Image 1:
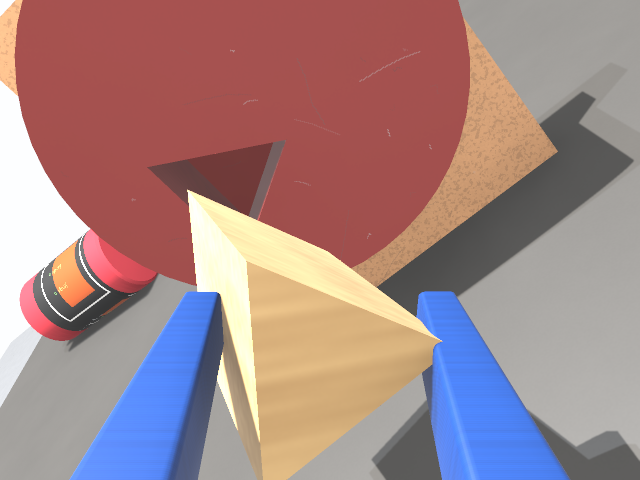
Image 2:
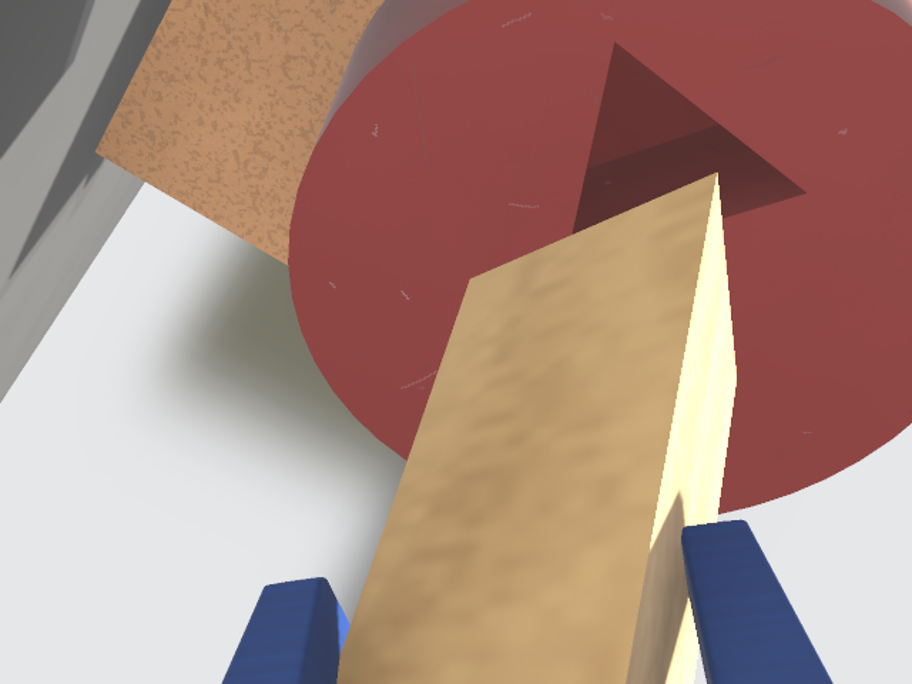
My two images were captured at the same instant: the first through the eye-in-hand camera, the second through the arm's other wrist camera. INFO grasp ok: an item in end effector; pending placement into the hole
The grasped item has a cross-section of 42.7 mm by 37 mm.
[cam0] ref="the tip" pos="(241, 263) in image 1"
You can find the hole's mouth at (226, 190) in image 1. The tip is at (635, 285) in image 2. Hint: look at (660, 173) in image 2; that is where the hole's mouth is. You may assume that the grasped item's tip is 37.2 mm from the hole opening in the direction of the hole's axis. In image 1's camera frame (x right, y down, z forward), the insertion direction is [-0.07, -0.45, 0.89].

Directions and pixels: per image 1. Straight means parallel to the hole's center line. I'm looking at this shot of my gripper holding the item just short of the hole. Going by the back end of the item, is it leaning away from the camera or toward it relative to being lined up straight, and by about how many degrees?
Toward the camera, 15°
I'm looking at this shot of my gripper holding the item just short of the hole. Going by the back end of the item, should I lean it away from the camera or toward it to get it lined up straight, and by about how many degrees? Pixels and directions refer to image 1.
Away from the camera, 15°
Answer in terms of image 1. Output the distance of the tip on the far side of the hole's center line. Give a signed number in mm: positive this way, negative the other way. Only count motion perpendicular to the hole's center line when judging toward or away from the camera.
+5.0
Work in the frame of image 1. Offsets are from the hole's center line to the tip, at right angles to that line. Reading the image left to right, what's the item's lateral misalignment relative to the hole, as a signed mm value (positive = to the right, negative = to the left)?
+6.5 mm
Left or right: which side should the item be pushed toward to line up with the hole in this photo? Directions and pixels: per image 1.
left
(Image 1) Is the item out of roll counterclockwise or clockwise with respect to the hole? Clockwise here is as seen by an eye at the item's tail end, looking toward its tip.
Clockwise
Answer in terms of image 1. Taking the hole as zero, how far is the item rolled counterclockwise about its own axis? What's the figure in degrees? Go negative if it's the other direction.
-40
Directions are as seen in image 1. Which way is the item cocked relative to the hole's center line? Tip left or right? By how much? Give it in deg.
12° left
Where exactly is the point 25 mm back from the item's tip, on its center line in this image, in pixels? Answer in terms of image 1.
(263, 291)
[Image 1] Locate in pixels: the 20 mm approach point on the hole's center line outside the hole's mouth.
(222, 217)
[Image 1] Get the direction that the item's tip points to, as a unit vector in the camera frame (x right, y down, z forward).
[-0.32, -0.23, 0.92]
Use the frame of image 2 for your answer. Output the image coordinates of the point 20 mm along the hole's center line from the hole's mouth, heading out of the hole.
(670, 241)
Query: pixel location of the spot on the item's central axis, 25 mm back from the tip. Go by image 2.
(600, 442)
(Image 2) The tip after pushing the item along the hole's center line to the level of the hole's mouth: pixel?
(623, 149)
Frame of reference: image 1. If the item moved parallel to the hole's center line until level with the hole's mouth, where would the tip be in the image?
(245, 207)
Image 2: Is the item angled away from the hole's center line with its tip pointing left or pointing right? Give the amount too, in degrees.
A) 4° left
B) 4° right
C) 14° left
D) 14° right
D
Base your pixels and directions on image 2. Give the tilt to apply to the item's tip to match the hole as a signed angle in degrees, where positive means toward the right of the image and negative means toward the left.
-14°
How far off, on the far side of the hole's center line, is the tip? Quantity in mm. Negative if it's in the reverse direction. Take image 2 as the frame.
-5.8
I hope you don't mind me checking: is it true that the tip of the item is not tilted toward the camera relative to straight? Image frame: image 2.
No
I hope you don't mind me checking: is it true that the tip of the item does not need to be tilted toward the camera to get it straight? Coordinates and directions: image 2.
Yes
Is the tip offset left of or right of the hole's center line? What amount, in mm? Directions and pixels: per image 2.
5.7 mm left
